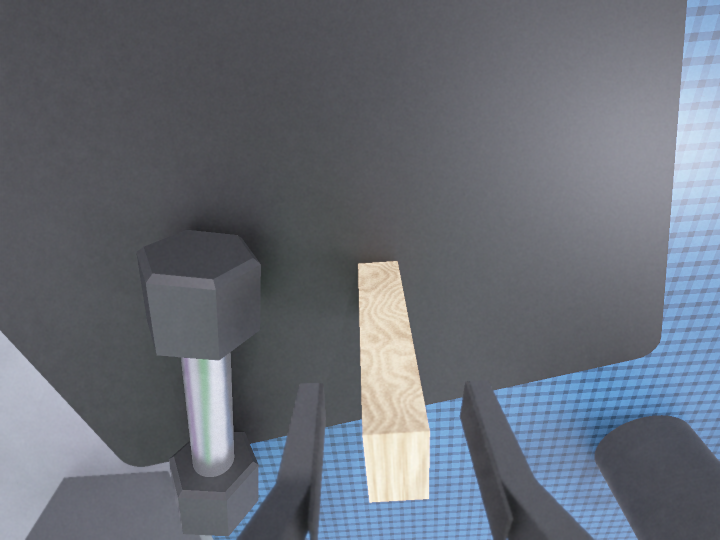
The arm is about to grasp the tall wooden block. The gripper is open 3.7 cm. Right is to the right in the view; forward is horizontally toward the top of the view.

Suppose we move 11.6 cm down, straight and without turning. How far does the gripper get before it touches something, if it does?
About 9.7 cm

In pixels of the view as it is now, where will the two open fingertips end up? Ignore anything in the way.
[337, 223] and [410, 222]
